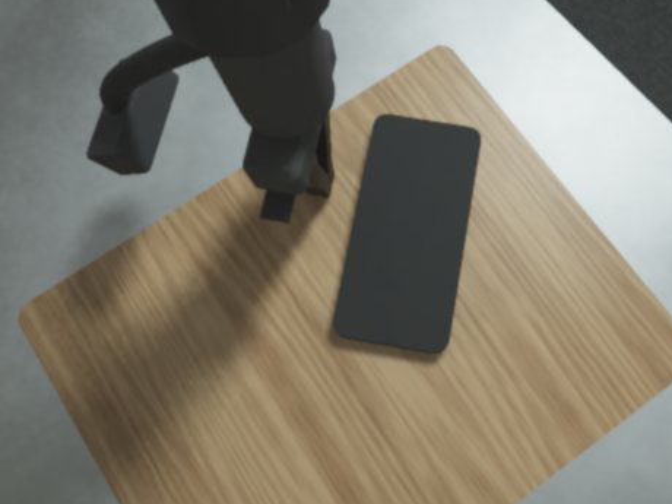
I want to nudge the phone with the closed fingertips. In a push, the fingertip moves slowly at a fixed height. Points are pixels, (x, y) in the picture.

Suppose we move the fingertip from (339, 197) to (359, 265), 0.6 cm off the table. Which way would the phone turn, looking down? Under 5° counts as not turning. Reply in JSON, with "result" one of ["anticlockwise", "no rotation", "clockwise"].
{"result": "anticlockwise"}
